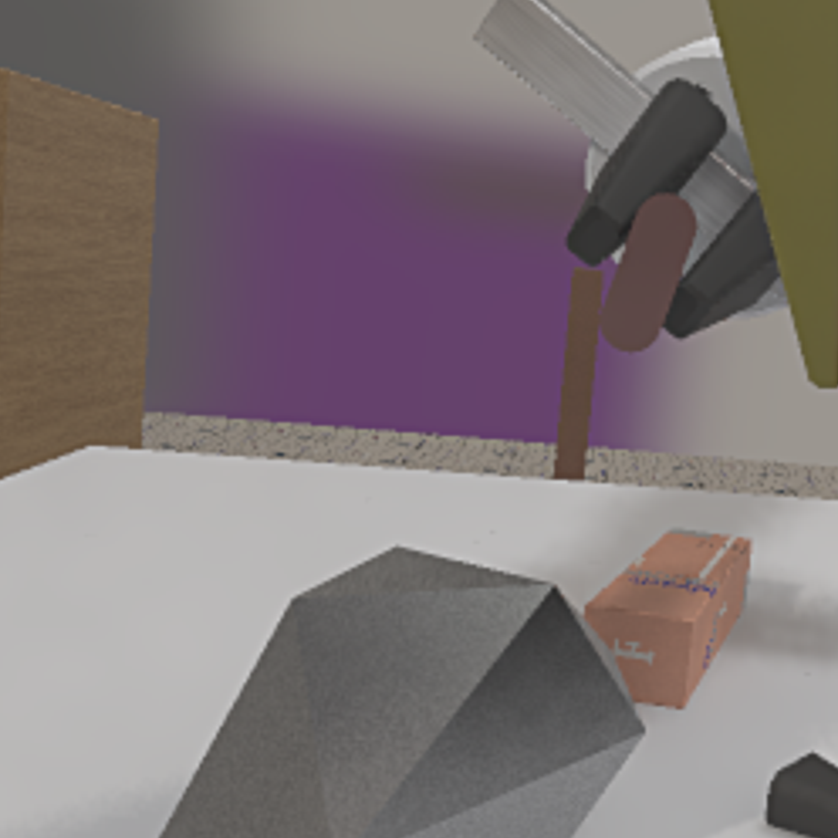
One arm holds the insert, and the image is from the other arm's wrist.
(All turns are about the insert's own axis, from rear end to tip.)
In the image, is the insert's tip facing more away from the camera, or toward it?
Toward

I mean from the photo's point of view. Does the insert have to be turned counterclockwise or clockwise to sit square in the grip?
Clockwise
